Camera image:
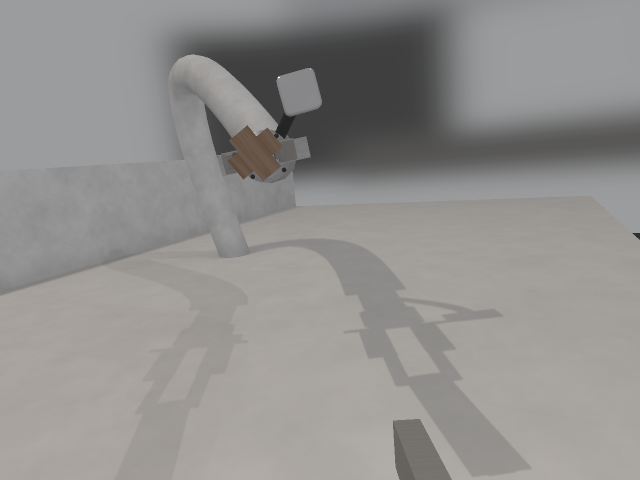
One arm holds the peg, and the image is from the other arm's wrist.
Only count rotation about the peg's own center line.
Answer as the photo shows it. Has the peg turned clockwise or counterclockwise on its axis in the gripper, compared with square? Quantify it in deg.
Counterclockwise, 27°
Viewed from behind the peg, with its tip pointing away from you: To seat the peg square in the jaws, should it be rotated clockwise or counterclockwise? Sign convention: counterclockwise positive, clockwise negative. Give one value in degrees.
27
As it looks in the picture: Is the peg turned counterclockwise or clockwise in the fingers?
Counterclockwise
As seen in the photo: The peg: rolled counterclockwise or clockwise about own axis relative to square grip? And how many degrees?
Counterclockwise, 27°
